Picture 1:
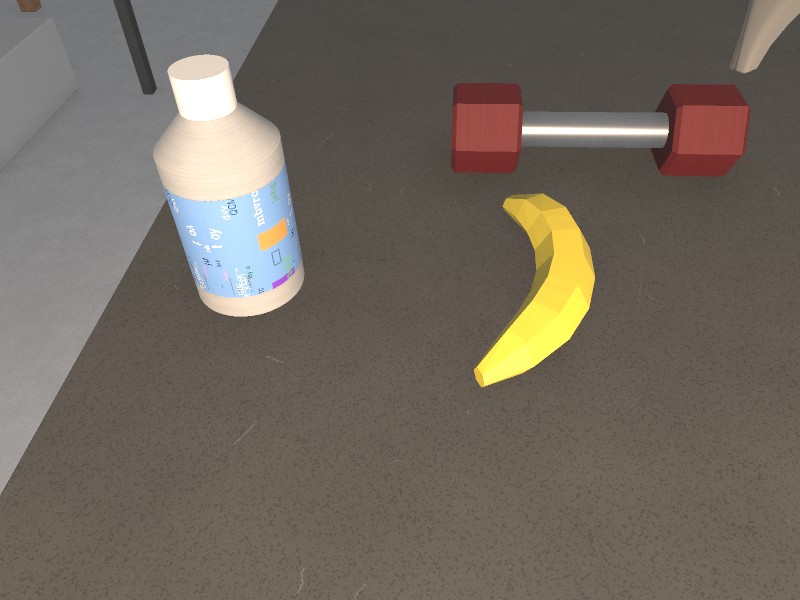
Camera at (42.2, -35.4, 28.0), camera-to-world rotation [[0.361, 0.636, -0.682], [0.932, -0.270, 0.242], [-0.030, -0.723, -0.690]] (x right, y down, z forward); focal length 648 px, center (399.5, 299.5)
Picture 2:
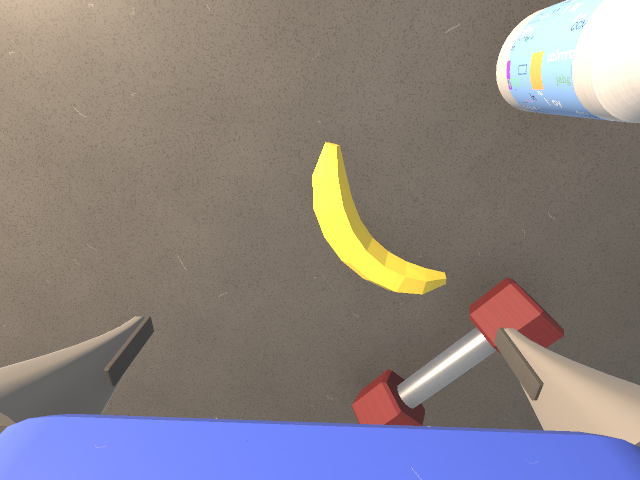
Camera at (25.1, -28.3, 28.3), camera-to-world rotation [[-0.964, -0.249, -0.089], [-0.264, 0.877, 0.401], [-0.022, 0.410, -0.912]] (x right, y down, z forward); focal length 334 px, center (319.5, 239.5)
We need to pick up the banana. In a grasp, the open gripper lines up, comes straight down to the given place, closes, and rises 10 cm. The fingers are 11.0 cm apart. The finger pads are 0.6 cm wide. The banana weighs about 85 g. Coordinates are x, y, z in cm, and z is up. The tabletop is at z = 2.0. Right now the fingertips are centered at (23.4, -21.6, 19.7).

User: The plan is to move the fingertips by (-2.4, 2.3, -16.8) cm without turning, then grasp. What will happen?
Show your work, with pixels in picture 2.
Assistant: Open fingertips: (279, 220) and (414, 224)
Their height above the table: 1.0 cm
Way in: clear.
The fingers overlap it by 1.9 cm from their tips.
Width at the pads: 3.8 cm
Once gripped, the pads press on it head-on.
Weight: about 85 g
Center of mass: (365, 242), 2.2 cm horizontally from the middle of where it's gripped
The pads can hold that.
Answer: It's held firmly, and lifts cleanly.
